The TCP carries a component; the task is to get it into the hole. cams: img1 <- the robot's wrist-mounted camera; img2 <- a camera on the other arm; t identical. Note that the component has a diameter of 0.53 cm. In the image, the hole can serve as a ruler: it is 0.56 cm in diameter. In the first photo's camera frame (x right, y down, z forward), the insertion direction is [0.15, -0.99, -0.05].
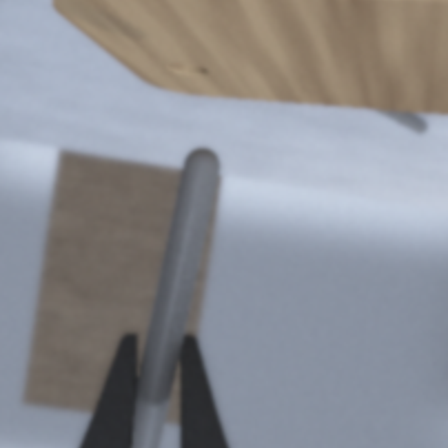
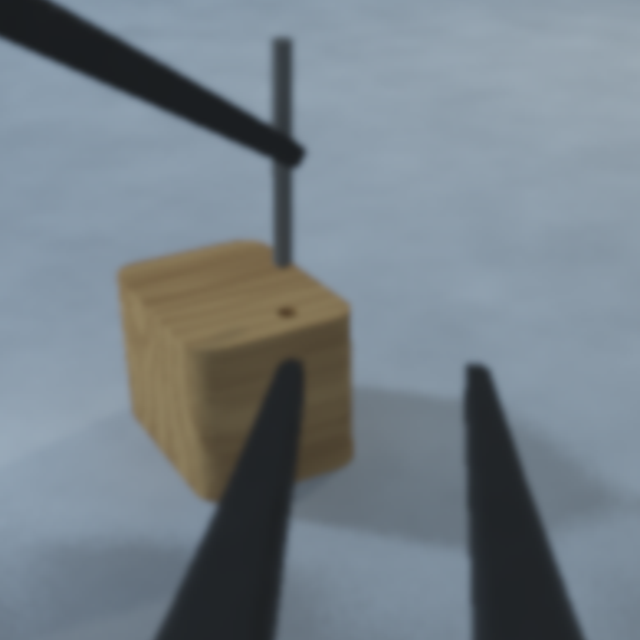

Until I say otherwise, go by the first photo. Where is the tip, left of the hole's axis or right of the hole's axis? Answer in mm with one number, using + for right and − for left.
4

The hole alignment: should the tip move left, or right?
left

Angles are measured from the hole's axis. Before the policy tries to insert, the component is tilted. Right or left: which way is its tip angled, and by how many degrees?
Right, 3 degrees

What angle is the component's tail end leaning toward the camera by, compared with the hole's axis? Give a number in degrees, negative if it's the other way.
-1
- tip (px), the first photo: [205, 148]
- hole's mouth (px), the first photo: [187, 69]
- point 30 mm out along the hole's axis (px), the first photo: [155, 280]
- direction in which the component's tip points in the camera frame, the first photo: [0.21, -0.98, -0.07]
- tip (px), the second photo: [283, 267]
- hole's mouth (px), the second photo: [288, 312]
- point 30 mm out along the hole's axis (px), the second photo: [283, 199]
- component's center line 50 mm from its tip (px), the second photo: [282, 75]
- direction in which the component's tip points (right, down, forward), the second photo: [-0.02, 0.88, 0.47]
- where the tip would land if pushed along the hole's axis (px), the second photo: [284, 305]
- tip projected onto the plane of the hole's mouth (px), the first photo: [217, 73]
